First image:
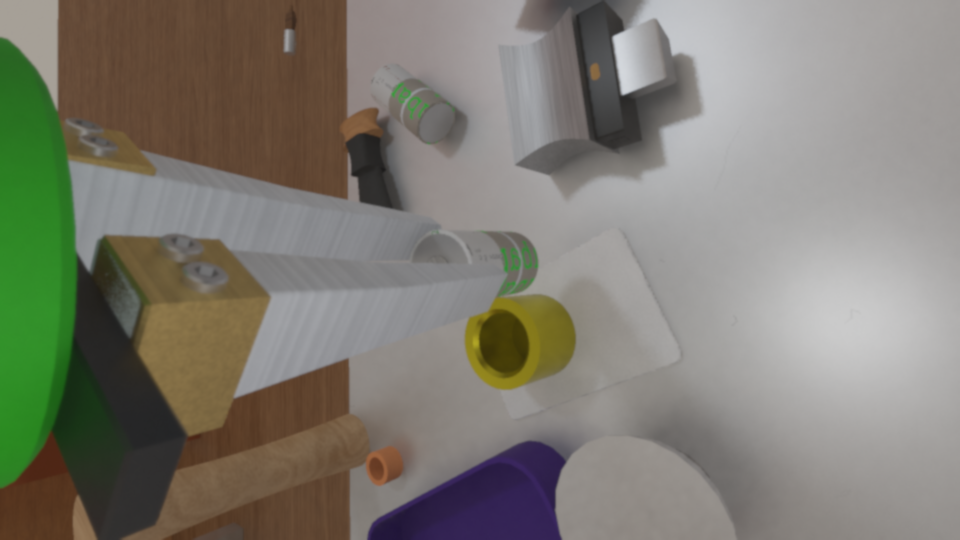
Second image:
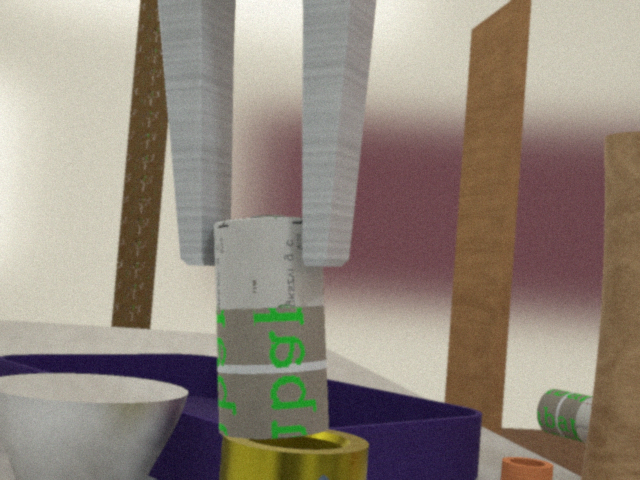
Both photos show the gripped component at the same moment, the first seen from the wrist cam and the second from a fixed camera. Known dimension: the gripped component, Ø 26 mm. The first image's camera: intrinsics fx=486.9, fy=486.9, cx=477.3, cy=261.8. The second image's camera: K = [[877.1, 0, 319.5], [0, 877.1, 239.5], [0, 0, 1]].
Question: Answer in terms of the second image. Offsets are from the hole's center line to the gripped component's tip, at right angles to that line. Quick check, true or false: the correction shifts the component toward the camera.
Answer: False

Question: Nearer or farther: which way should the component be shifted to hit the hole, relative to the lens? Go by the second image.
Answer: Farther

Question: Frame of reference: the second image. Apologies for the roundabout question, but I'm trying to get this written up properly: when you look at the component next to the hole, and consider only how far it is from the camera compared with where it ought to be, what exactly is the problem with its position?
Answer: It's too close to the camera

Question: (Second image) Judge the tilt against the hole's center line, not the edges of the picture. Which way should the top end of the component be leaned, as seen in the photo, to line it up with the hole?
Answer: Right

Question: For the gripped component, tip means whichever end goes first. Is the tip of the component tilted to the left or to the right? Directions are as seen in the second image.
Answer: The tip is tilted to the right.

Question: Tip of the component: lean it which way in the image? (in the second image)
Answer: Left

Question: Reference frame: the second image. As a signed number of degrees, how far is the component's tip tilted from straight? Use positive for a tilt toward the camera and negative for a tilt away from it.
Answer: +2°

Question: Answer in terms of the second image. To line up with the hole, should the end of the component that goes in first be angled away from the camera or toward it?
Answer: away

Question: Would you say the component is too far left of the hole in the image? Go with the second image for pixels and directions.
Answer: Yes

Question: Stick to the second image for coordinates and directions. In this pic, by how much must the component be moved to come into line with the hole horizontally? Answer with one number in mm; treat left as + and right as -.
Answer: -6 mm

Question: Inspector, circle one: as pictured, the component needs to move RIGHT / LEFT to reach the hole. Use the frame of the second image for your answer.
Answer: Right
